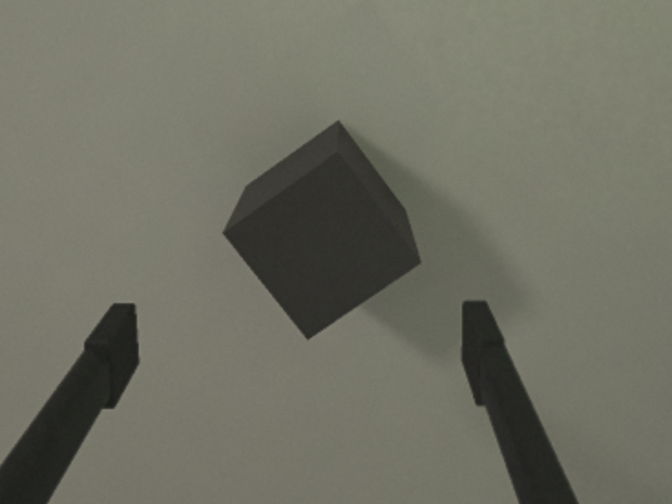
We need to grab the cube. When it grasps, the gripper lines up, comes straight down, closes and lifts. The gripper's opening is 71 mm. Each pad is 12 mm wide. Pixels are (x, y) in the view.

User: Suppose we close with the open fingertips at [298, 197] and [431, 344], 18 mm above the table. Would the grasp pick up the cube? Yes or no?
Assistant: No
